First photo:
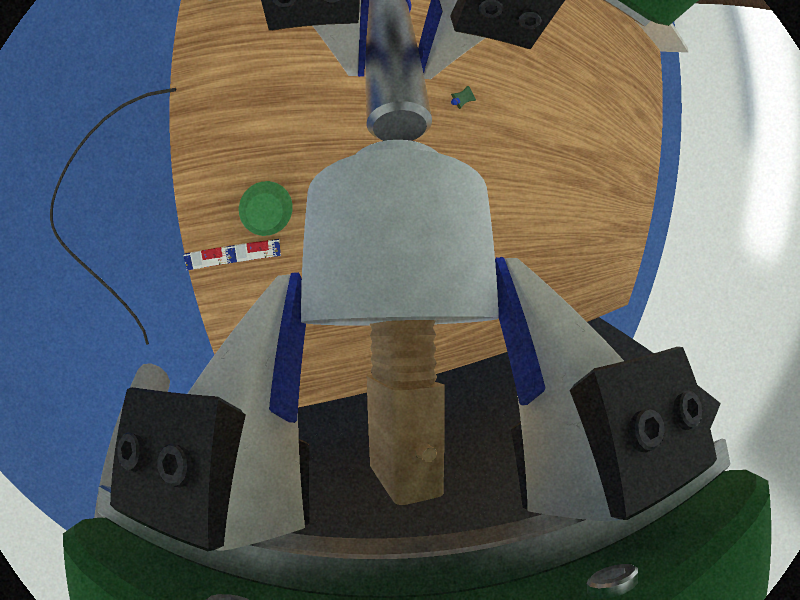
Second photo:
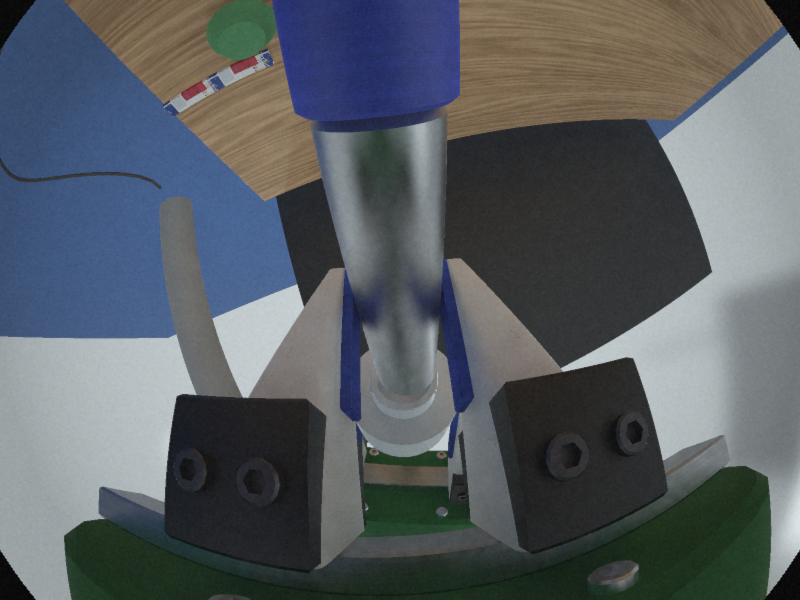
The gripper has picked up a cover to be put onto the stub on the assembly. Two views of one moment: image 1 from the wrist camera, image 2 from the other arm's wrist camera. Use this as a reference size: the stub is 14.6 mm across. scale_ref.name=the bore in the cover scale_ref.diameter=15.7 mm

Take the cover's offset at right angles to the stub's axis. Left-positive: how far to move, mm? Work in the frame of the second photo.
-1 mm

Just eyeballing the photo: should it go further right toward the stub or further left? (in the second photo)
It should go further right.

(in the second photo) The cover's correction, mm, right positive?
1 mm

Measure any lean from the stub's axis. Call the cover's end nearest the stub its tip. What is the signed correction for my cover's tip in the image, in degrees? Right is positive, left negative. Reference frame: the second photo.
-3°

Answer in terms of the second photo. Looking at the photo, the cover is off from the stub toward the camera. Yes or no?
No

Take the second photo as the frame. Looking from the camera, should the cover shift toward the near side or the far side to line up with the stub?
Near side

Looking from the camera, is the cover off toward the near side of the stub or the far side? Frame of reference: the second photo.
Far side
